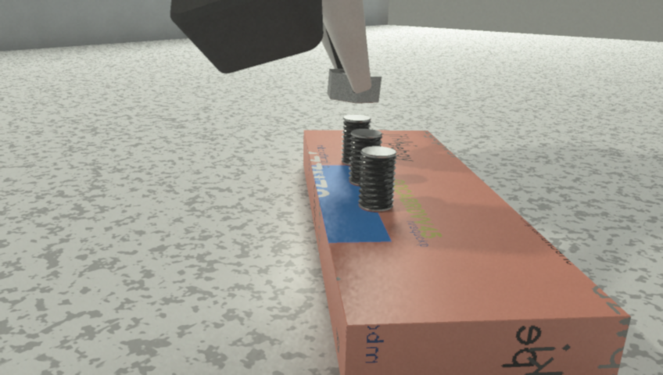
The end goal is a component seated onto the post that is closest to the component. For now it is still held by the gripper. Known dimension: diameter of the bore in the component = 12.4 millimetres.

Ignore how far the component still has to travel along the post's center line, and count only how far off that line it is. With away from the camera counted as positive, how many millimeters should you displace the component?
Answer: 4.3 mm
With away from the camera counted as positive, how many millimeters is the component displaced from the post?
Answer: -4.3 mm
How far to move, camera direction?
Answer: 4.3 mm away from the camera.
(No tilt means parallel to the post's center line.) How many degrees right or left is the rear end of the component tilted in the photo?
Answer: 4° right.
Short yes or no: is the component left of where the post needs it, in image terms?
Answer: Yes
